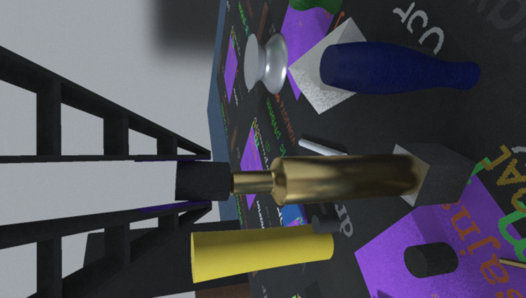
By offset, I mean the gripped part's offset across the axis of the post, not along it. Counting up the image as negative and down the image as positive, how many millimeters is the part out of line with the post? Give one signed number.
-1.0 mm

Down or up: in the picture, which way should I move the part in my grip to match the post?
down

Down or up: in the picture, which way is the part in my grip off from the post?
up

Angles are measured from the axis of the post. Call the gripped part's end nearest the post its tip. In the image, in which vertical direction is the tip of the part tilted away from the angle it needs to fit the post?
Down

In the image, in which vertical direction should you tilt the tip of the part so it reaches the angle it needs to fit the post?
Up

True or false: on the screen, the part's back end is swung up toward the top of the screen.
True
